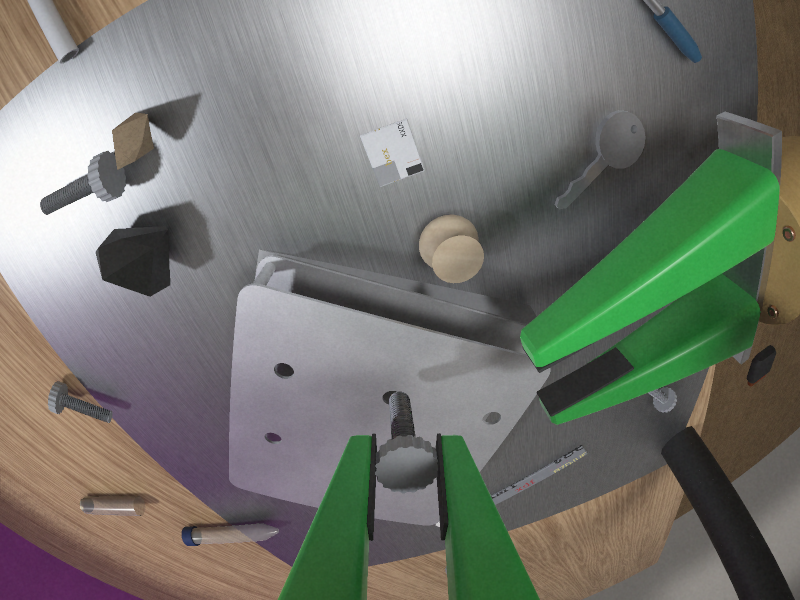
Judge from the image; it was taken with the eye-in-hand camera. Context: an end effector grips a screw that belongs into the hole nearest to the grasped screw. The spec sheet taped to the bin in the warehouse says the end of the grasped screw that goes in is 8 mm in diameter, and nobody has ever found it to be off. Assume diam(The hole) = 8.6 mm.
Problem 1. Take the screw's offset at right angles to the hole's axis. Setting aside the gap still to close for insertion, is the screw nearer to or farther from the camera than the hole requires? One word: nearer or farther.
nearer

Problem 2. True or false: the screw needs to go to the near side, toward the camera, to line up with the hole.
False

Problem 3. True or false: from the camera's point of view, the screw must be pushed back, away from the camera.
True

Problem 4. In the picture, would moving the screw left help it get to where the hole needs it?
Yes

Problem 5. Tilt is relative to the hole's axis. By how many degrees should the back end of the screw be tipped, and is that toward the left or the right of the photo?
3.3°, toward the left.

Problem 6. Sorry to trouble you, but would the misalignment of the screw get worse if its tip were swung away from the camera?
Yes
